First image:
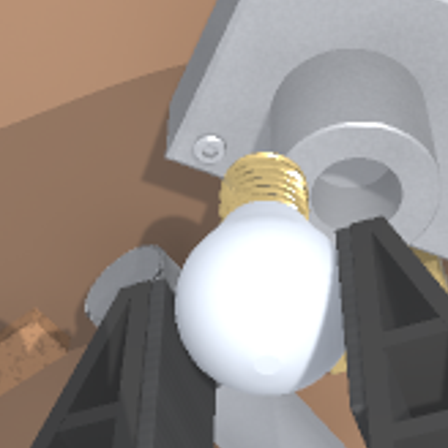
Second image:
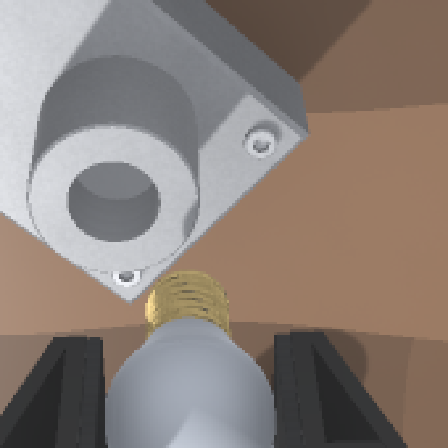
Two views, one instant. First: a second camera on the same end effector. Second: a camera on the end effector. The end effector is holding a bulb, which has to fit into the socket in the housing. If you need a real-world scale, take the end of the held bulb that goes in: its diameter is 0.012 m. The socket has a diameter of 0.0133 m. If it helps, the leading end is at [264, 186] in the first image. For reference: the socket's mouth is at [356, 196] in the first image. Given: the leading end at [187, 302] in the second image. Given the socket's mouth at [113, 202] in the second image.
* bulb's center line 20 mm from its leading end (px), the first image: [266, 276]
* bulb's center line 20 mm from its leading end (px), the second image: [189, 390]
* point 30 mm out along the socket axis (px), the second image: [106, 328]
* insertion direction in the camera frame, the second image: [-0.03, -0.63, 0.77]
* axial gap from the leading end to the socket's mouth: 8.6 mm
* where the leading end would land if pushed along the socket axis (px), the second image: [186, 268]
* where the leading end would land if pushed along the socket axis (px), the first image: [263, 152]
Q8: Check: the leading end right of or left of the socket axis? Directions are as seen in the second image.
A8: right
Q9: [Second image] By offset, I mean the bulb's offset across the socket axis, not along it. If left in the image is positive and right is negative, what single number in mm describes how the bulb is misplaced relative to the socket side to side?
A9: -10.8 mm
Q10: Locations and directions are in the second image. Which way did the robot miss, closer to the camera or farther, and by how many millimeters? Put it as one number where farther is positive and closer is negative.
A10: +11.0 mm
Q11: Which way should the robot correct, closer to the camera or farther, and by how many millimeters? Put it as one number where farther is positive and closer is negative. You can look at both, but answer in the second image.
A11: -11.0 mm
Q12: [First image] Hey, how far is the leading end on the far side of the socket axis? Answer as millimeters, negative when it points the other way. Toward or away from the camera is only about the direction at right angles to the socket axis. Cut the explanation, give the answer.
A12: -8.6
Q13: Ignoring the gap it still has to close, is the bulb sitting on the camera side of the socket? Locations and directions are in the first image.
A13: Yes
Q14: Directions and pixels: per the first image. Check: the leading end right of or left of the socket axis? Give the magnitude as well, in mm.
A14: 12.8 mm left
